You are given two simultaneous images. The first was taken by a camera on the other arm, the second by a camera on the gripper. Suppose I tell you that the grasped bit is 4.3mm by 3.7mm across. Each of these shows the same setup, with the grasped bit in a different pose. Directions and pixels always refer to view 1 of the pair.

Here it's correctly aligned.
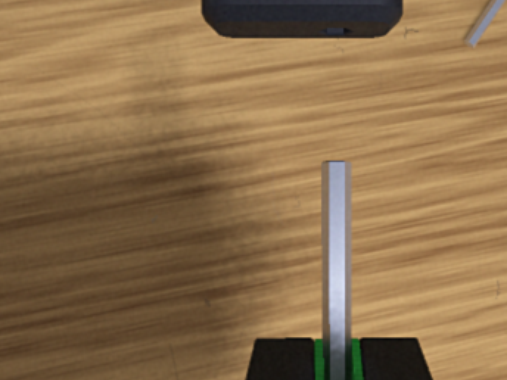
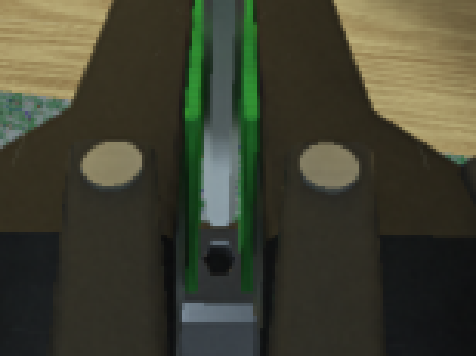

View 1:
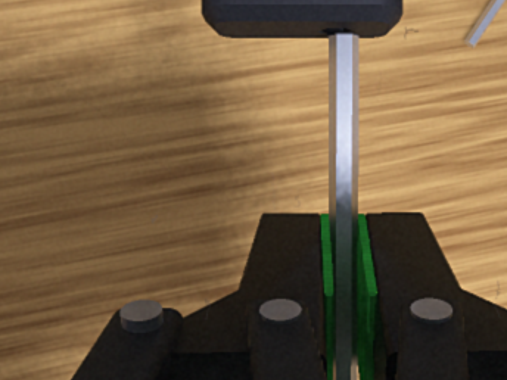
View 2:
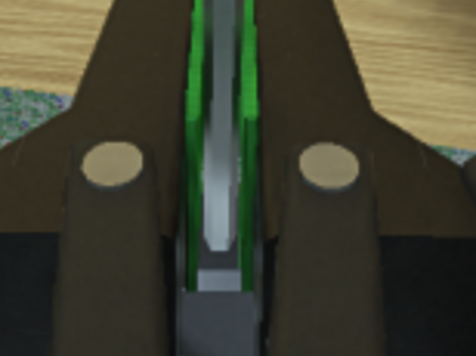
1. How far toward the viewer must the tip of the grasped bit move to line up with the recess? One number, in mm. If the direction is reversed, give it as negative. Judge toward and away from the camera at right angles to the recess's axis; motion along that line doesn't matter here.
-2

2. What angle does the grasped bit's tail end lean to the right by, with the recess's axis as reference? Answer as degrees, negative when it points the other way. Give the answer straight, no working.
0

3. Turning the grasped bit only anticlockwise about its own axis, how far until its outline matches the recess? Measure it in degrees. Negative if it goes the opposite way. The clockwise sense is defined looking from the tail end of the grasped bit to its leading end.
0
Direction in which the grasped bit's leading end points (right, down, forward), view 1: [0.00, -0.99, -0.12]

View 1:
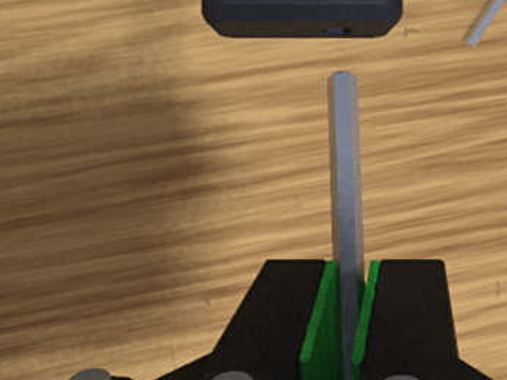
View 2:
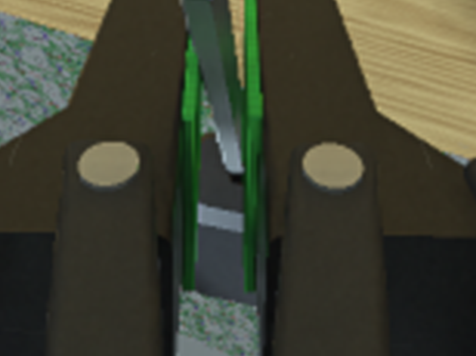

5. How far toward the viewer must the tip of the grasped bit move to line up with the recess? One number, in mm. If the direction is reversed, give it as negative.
-1

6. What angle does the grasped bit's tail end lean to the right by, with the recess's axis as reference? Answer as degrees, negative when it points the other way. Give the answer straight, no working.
2

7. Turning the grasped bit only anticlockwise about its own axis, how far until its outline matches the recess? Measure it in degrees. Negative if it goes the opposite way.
-4
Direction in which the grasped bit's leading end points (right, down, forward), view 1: [-0.03, -0.98, 0.19]

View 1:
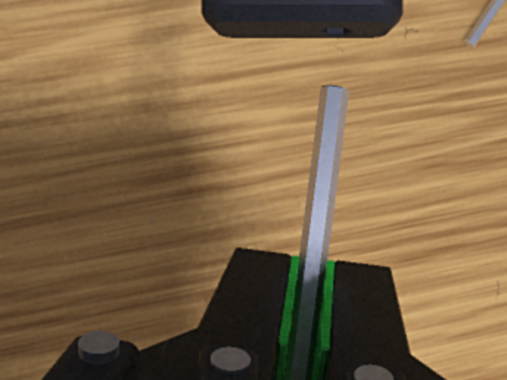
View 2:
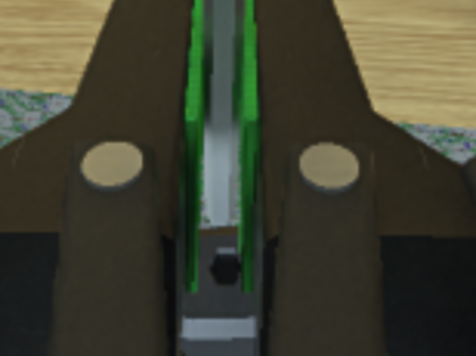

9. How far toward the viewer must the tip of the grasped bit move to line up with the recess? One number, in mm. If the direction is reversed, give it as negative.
5

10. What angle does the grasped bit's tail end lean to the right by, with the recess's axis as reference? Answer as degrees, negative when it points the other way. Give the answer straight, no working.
-8

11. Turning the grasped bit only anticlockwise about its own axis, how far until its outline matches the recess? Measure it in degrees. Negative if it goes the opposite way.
0
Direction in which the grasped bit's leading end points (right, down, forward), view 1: [0.13, -0.99, -0.04]

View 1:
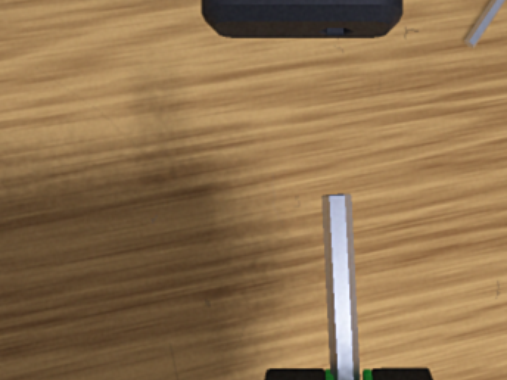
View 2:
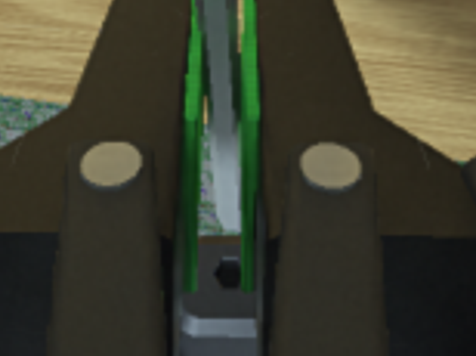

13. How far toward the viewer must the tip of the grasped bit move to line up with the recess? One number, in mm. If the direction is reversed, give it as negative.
0

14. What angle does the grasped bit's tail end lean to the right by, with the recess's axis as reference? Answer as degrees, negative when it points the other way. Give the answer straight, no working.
3

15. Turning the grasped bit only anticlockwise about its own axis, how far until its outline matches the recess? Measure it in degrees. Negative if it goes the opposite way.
0
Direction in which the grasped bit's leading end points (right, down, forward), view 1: [-0.05, -1.00, -0.05]
